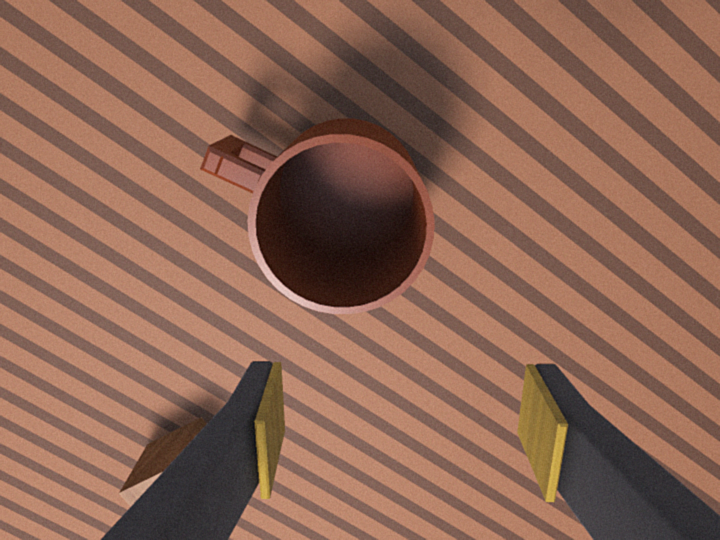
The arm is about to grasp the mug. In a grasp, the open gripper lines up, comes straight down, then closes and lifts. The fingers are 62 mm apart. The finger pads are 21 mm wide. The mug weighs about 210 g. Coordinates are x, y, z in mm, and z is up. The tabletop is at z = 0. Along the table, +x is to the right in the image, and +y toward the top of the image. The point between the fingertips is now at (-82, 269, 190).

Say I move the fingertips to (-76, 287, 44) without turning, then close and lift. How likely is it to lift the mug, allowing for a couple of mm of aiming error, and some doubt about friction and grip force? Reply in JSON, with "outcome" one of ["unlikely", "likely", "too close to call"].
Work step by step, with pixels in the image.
Open fingertips: (336, 200) and (459, 200)
Their height above the table: 44 mm
Way in: clear.
The fingers overlap it by 33 mm from their tips.
Width at the pads: 6 mm
Once gripped, the pads press on it about 5° from head-on.
Weight: about 210 g
Center of mass: (334, 201), 45 mm horizontally from the middle of where it's gripped
The pads can hold that.
Answer: {"outcome": "likely"}
